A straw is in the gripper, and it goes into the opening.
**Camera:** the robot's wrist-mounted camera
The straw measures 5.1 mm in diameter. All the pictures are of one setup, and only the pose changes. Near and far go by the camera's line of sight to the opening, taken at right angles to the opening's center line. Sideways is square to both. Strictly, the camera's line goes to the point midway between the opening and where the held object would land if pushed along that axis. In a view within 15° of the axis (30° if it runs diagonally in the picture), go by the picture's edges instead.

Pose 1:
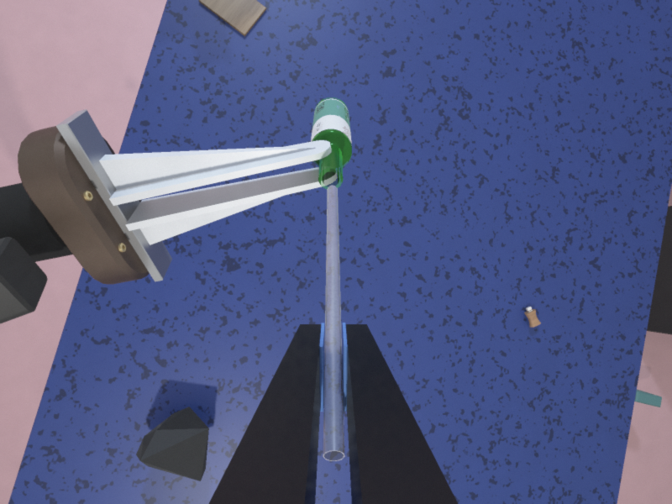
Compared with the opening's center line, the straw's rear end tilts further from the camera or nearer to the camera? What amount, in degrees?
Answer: 0.3° further
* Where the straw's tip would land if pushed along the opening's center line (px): [332, 181]

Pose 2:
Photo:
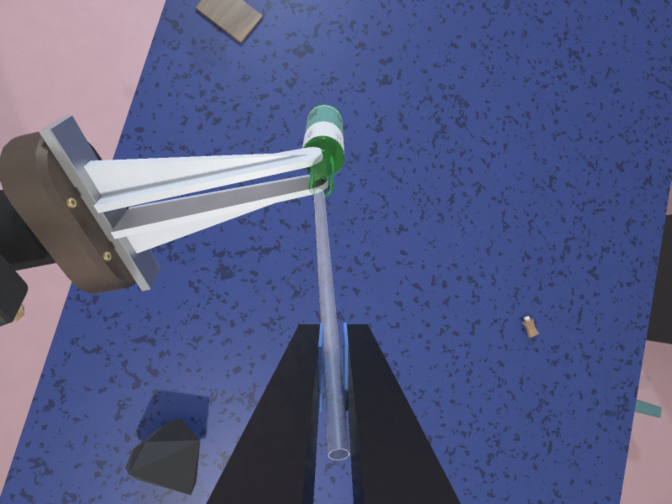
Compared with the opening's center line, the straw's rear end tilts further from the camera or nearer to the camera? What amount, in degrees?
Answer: 0.0°
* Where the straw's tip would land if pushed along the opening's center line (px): [319, 191]

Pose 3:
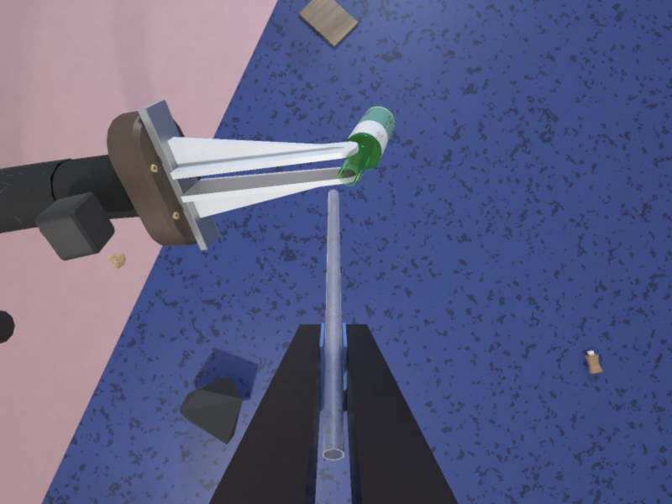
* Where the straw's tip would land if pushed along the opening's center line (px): [346, 170]

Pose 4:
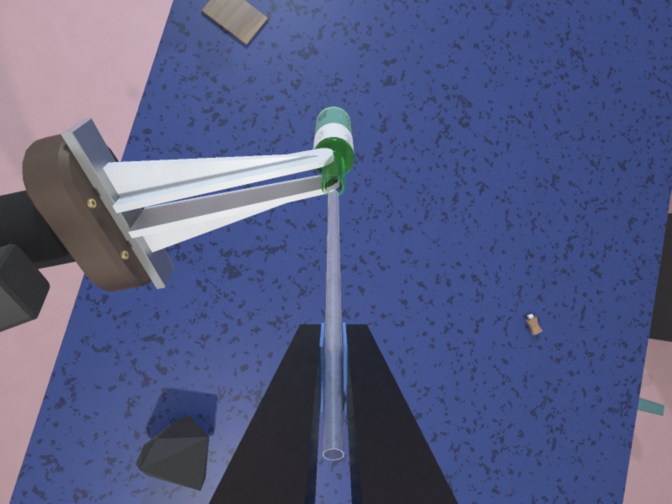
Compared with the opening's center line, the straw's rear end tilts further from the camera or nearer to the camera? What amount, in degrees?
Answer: 0.0°
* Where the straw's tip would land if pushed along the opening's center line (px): [333, 187]

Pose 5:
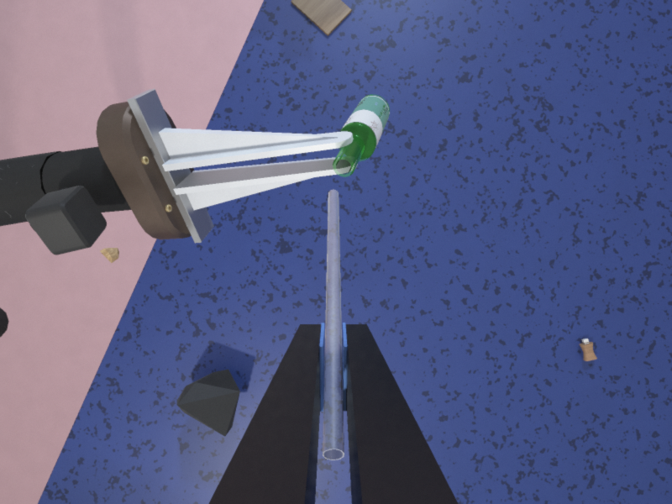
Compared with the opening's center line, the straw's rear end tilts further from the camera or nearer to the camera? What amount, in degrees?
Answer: 6.6° nearer
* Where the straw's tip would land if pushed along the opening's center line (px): [346, 169]

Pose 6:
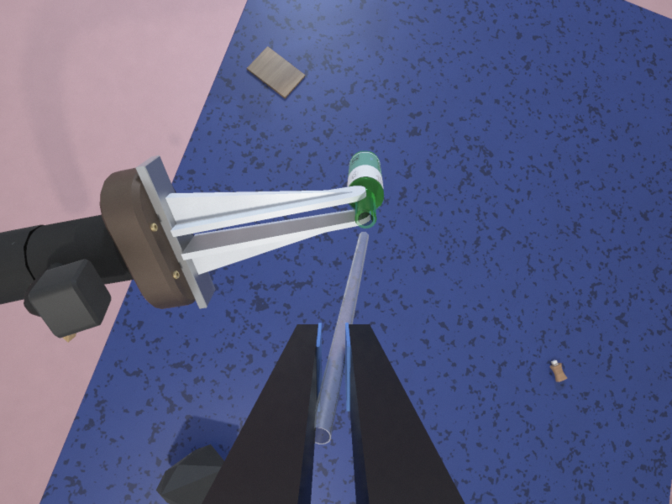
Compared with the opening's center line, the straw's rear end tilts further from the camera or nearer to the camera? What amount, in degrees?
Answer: 6.8° nearer
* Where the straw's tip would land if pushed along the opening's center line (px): [363, 217]
